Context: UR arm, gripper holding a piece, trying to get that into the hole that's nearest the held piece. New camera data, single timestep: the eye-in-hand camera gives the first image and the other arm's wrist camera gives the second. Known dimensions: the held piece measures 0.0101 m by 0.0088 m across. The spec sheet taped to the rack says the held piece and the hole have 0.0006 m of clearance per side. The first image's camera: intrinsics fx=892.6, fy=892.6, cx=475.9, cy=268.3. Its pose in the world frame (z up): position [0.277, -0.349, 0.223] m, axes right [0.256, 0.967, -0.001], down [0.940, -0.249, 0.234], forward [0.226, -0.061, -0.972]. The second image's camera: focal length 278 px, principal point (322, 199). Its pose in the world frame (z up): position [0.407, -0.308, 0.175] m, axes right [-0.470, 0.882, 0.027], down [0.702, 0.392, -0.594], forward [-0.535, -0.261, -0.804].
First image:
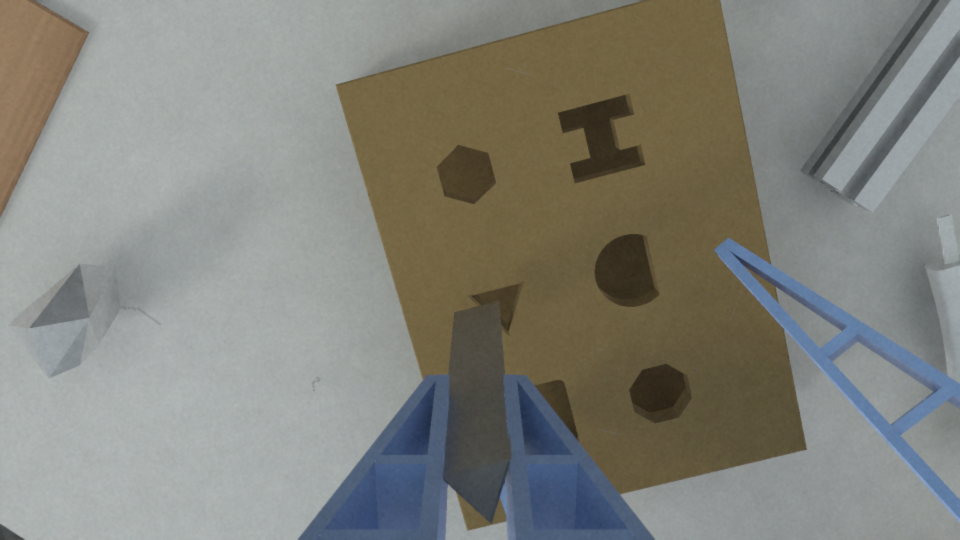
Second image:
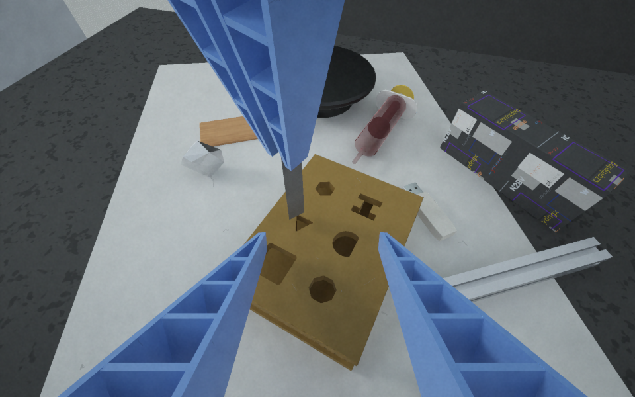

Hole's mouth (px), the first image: (501, 304)
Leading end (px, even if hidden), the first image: (480, 318)
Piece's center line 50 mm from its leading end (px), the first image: (480, 406)
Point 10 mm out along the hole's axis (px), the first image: (502, 316)
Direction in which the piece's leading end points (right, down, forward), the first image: [0.00, -0.23, 0.97]
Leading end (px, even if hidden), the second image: (294, 212)
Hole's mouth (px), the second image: (302, 222)
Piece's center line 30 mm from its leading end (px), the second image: (291, 180)
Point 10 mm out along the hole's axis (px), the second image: (301, 213)
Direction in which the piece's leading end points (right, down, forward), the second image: [-0.02, 0.60, 0.80]
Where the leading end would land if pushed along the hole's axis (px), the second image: (295, 218)
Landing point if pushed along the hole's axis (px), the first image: (479, 309)

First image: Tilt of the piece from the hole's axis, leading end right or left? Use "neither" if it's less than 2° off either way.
neither

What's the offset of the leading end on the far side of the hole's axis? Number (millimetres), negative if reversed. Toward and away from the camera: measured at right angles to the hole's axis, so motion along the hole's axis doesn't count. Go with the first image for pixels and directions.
1.1

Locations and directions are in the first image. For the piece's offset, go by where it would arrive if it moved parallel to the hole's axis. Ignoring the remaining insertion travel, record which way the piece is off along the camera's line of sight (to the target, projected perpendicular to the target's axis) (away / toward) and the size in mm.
Away, 1.1 mm

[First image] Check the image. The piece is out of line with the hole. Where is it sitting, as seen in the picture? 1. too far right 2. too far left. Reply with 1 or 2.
2

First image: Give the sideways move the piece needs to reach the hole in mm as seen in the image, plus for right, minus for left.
+4.8 mm

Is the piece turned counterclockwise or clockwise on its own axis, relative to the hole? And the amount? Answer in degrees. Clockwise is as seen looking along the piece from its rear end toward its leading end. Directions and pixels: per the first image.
0°

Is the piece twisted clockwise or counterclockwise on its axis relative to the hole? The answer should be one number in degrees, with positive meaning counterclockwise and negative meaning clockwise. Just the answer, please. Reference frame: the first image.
0

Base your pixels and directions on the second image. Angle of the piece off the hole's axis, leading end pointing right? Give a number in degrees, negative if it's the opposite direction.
0

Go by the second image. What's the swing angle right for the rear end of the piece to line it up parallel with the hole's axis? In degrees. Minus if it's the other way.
0
